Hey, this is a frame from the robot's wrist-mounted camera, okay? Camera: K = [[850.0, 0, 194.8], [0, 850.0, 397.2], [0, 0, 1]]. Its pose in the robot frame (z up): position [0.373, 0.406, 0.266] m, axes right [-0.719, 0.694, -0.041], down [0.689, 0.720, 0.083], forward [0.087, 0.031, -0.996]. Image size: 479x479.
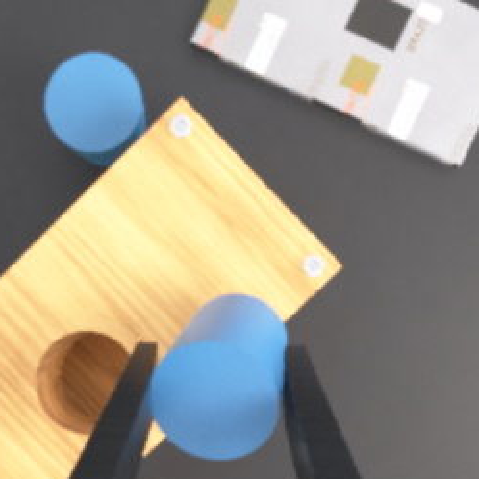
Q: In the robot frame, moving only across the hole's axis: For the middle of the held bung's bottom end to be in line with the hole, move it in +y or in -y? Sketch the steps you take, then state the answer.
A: Move right ≈ -40.8 mm, along [-0.72, 0.69, 0.00]
Move down in the image ≈ 12.0 mm, along [0.69, 0.72, 0.00]
y: -40.8 × 0.69 + 12.0 × 0.72 = -19.5 mm
So: -y
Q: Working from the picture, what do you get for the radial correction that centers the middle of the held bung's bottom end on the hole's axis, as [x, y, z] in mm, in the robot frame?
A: [37.7, -19.6, 0.0]
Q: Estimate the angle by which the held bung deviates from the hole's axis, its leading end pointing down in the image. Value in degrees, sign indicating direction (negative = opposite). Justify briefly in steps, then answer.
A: Leading end at x=238, y=338
30 mm back along its center line: x=217, y=391
If it were straight, that would be at x=239, y=340
The difference has a component of 51.6 px down in the image
At about 4.48 px/mm, that's 51.6 / 4.48 = 11.5 mm
Its back end leans asin(11.5 / 30) = 23° that way, so its leading end points up in the image
So: -23
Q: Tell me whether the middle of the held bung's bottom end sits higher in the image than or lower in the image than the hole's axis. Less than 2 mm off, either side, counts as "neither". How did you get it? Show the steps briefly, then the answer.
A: Leading end at x=238, y=338, hole at x=86, y=382
Gap along the axis ≈ 10.0 mm
Pushed straight in, it lands at x=237, y=338
Its miss has a component of 44.7 px up in the image
Scale that way ≈ 3.72 px/mm
Offset = 44.7 / 3.72 = 12.0 mm
So: higher
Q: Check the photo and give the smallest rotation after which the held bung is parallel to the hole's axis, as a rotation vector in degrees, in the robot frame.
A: [10, -23, 0]
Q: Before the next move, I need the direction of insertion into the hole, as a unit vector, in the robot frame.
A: [0.00, 0.00, -1.00]
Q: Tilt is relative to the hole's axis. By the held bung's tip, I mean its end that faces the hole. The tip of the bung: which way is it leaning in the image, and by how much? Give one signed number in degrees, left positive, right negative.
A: -9°
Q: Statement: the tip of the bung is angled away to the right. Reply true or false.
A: true
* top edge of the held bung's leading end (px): x=235, y=292
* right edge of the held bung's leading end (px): x=286, y=342
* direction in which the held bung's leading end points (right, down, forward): [0.20, -0.46, 0.87]
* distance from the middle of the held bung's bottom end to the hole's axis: 42.5 mm
